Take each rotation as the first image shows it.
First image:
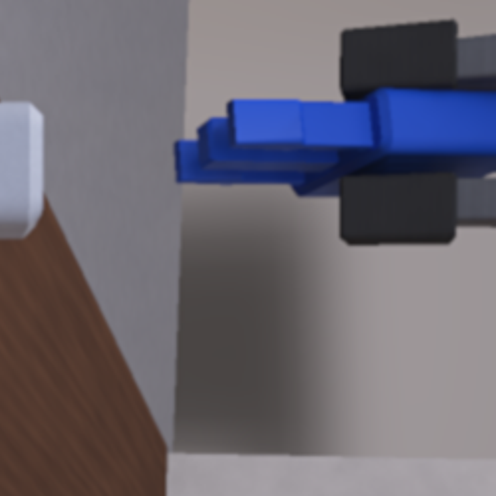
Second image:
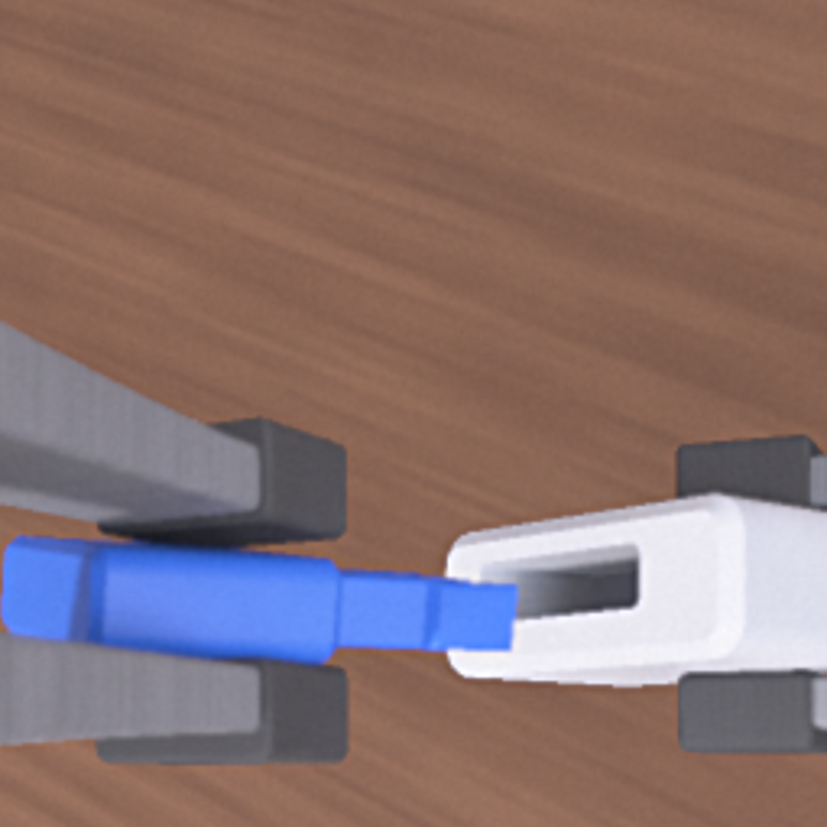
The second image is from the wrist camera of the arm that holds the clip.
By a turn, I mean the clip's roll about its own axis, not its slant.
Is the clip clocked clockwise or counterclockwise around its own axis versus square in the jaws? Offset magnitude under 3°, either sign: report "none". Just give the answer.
counterclockwise
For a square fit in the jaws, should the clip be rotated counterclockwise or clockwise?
clockwise
